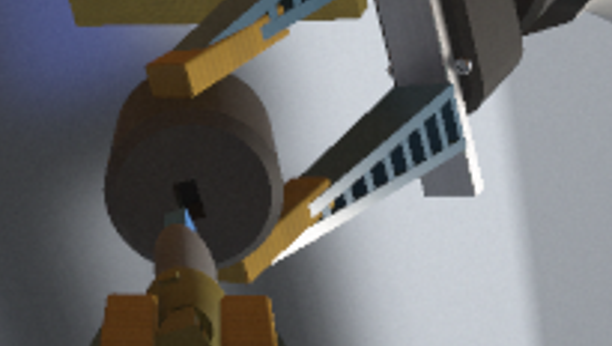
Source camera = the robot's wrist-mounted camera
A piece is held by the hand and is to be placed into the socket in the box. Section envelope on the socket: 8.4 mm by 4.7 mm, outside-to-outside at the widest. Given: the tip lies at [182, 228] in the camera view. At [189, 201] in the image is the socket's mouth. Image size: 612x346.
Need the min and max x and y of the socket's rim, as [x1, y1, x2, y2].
[171, 178, 206, 222]
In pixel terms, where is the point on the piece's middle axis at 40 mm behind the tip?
[188, 330]
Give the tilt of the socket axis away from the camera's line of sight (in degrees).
22°
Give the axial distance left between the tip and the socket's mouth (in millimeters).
11.5 mm
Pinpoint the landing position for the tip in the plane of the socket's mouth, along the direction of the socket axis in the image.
[183, 204]
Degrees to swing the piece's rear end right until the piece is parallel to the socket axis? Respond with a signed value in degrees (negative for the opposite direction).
-2
